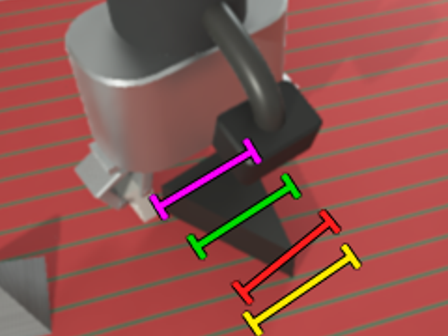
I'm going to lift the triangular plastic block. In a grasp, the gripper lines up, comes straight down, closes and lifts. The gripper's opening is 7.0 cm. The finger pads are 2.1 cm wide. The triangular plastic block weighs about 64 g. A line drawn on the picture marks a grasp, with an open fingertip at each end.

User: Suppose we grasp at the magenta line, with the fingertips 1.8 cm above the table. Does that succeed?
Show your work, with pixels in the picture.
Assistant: Open fingertips: [158, 207] and [252, 151]
Way in: clear.
The fingers overlap it by 1.0 cm from their tips.
Width at the pads: 6.0 cm
Once gripped, the pads press on it head-on.
Weight: about 64 g
Center of mass: [232, 203], 2.3 cm horizontally from the middle of where it's gripped
The pads can hold that.
Answer: Yes
